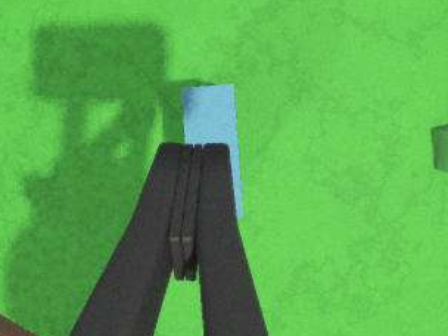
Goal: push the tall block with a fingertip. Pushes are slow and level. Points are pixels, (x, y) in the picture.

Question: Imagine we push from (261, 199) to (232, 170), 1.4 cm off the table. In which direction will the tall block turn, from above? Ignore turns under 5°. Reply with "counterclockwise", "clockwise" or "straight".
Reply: clockwise
